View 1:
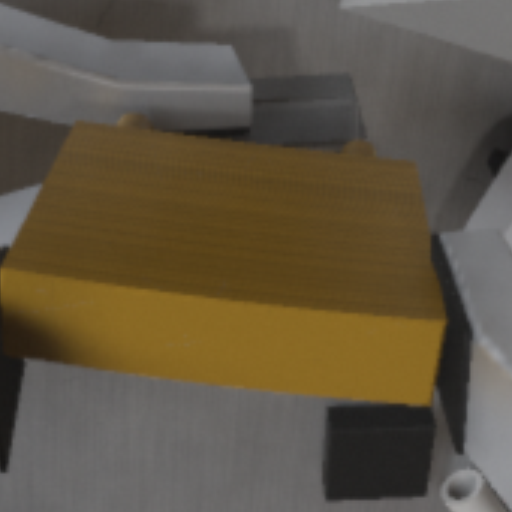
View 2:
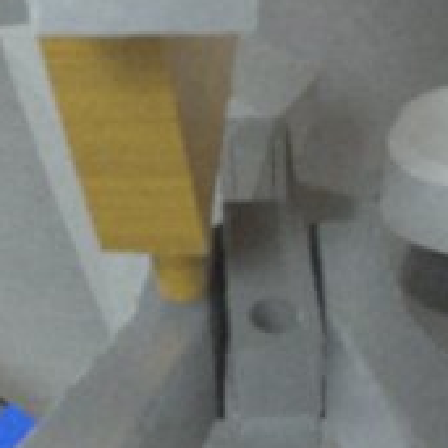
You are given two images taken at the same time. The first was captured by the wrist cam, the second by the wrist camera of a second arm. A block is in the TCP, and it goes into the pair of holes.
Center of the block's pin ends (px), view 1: [247, 142]
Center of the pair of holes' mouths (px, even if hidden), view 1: [229, 175]
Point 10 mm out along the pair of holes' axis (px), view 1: [231, 209]
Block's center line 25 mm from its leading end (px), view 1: [236, 214]
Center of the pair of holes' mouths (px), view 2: [262, 218]
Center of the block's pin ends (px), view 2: [199, 183]
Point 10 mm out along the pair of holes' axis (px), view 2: [262, 155]
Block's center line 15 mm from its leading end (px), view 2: [180, 91]
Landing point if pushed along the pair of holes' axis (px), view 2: [200, 205]
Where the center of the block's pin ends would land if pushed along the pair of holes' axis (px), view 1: [246, 130]
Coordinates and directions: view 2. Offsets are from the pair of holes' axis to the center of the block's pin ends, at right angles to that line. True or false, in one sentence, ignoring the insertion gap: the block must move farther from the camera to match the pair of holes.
False, it must not move farther from the camera.
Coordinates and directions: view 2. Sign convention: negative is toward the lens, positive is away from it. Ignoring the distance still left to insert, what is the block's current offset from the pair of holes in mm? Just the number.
3
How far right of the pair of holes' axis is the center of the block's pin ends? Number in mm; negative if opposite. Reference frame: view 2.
-8
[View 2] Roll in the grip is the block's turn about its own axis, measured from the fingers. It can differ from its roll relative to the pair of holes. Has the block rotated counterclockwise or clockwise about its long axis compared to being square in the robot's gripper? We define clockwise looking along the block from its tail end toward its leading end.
Clockwise
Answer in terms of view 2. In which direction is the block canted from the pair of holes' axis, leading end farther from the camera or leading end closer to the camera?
Farther
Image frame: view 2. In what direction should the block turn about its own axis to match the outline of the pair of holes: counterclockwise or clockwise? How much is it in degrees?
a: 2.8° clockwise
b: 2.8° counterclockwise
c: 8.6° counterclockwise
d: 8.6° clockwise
c
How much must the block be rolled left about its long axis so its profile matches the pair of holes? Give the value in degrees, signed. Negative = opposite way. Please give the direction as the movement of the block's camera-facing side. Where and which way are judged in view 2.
-8.6
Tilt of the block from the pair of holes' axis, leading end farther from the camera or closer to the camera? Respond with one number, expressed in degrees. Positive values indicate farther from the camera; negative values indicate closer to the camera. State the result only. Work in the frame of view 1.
+6.7
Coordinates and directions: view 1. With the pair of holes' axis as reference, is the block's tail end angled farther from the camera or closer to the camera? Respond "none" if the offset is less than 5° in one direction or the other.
Closer
